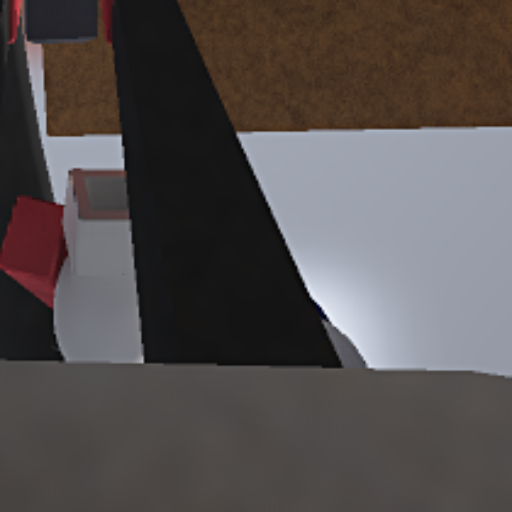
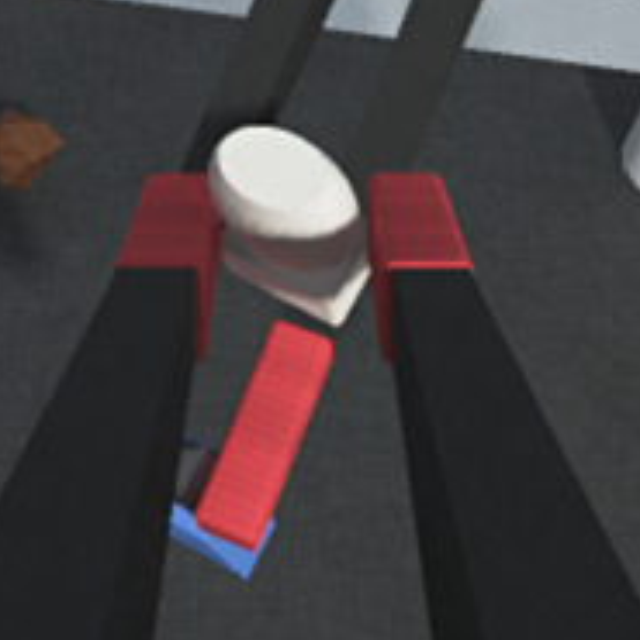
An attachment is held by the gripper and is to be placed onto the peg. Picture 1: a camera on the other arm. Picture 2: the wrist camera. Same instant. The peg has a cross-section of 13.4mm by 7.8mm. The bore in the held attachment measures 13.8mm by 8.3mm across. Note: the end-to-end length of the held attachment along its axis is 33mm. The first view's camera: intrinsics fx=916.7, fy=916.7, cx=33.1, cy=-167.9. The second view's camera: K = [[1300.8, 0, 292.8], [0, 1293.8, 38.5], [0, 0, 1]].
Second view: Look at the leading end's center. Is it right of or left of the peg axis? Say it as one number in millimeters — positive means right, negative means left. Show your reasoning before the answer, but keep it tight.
Leading end at (303, 259), peg at (151, 448)
Gap along the axis ≈ 10.9 mm
Pushed straight on, it lands at (306, 280)
Its miss has a component of 151.7 px right
Scale that way ≈ 6.86 px/mm
Offset = 151.7 / 6.86 = 22.1 mm
Answer: +22.1
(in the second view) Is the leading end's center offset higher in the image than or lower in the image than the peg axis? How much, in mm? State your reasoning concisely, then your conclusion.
Leading end at (303, 259), peg at (151, 448)
Gap along the axis ≈ 10.9 mm
Pushed straight on, it lands at (306, 280)
Its miss has a component of 166.1 px up in the image
Scale that way ≈ 6.9 px/mm
Offset = 166.1 / 6.9 = 24.1 mm
Answer: higher, 24.1 mm
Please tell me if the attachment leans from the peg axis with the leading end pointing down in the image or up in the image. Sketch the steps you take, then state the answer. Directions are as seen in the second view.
Leading end at (303, 259)
30 mm back along its center line: (276, 177)
If it were straight, that would be at (295, 187)
The difference has a component of 11.2 px up in the image
At about 7.76 px/mm, that's 11.2 / 7.76 = 1.4 mm
Its back end leans asin(1.4 / 30) = 3° that way, so its leading end points down in the image
Answer: down
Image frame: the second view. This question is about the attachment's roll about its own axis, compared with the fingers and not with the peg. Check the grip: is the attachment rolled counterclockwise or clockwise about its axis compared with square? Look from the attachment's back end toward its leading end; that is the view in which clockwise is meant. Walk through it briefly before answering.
Across its leading end, its midline runs from (281, 298) to (326, 221)
Square in the fingers, that would run from (304, 303) to (303, 216)
So it's rolled about 30° clockwise
Answer: clockwise
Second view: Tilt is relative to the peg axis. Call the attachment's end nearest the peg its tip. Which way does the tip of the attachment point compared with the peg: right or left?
Right
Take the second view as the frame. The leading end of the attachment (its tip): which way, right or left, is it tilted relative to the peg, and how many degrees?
Right, 4°
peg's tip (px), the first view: (59, 37)
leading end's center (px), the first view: (129, 193)
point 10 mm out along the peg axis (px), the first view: (58, 83)
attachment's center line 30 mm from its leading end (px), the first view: (107, 342)
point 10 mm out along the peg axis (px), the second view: (140, 436)
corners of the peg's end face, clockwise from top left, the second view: (130, 419), (186, 451), (172, 476), (115, 444)
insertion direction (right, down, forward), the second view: [0.04, 0.44, 0.90]
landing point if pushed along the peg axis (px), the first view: (131, 135)
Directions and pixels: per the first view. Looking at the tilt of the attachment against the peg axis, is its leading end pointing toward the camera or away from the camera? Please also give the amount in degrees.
away, 1°
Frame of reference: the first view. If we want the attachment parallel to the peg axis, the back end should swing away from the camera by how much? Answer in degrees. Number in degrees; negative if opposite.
+1
